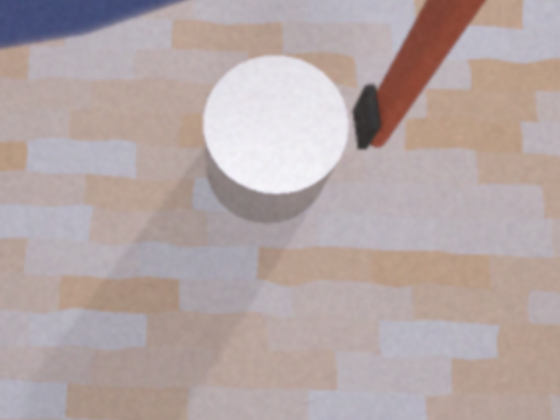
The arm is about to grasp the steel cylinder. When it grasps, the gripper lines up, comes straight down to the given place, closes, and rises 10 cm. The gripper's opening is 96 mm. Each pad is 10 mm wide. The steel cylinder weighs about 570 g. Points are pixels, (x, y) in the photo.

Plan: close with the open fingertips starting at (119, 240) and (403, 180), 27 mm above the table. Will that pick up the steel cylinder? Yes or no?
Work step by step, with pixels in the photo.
Way in: clear.
The fingers overlap it by 19 mm from their tips.
They only catch its edge, so the first finger pushes it aside.
Answer: No
